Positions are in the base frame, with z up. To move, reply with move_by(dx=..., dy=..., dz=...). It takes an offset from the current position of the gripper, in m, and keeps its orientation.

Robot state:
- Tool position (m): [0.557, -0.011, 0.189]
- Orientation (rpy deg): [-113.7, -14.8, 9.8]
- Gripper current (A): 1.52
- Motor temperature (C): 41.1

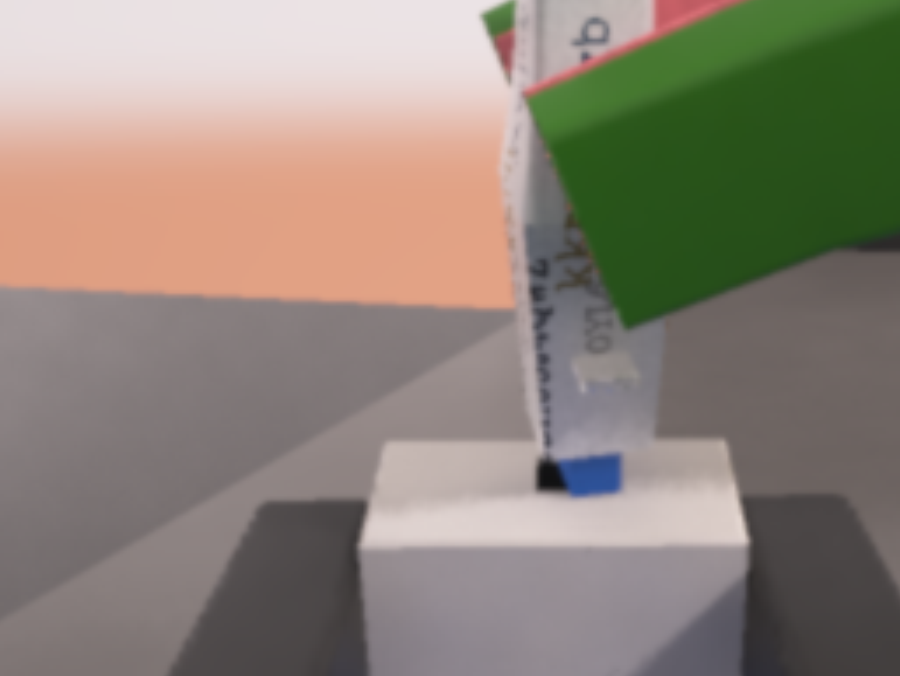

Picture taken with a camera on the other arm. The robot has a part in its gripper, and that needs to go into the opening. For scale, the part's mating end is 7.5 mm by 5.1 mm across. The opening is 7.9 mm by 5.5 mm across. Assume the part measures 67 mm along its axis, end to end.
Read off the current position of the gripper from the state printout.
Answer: [0.557, -0.011, 0.189]
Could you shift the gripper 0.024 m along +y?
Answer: move_by(dx=0.000, dy=0.024, dz=0.000)
